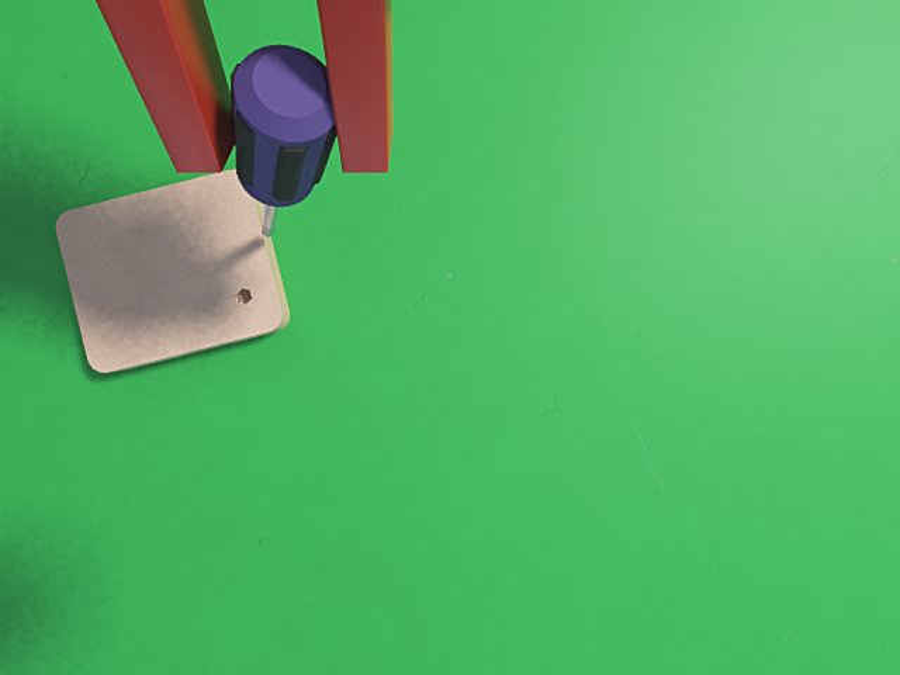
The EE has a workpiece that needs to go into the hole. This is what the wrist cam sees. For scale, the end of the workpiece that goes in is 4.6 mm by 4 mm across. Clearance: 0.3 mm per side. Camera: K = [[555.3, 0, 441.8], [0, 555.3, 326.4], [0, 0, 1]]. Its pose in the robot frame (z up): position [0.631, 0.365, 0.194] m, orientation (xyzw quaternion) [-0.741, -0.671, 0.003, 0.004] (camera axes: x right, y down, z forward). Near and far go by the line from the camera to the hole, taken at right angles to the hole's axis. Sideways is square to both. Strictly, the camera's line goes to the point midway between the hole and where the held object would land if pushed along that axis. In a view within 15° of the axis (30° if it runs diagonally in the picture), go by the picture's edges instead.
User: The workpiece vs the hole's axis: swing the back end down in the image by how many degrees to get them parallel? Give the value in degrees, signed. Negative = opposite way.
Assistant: +13.5
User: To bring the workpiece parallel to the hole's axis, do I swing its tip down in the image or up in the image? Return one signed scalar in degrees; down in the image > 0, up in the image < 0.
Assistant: -13.5
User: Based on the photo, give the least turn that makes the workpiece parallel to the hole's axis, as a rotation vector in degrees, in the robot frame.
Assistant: [20, 5, 0]
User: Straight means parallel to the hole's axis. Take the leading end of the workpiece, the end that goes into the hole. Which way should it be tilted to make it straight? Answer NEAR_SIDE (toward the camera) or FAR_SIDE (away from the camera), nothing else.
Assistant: NEAR_SIDE
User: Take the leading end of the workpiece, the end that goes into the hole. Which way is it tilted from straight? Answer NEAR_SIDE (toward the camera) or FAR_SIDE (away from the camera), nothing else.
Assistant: FAR_SIDE
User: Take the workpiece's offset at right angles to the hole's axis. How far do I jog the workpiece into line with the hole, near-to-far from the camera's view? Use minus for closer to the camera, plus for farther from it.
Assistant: +3 mm
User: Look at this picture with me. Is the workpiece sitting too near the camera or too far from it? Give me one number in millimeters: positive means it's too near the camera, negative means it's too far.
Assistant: +3 mm
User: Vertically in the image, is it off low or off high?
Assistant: High
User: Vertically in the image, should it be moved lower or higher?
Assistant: Lower
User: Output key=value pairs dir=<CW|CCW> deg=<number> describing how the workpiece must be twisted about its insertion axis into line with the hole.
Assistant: dir=CCW deg=14.2
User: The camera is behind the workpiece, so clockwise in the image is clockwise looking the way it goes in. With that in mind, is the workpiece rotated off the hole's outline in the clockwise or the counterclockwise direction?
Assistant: It's rotated off in the clockwise direction.
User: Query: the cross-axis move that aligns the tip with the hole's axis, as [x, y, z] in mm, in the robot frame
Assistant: [19.3, -12.4, 0.0]
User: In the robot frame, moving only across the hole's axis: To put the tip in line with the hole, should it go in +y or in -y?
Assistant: -y
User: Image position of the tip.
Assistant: [268, 230]
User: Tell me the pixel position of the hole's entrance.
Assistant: [243, 296]
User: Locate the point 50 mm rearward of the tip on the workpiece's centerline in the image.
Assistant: [277, 168]
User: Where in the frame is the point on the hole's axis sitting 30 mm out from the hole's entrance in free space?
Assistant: [205, 289]
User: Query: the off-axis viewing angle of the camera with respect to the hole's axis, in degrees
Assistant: 20.0 degrees
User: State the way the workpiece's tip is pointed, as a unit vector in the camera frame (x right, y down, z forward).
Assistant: [-0.34, 0.13, 0.93]
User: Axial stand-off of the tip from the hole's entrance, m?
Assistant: 0.007 m
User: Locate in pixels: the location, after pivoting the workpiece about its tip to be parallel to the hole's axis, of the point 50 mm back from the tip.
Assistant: [199, 191]
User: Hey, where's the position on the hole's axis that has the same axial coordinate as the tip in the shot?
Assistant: [235, 294]
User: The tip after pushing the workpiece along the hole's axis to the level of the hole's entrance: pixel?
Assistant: [274, 234]
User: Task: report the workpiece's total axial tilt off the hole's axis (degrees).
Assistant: 21.0 degrees
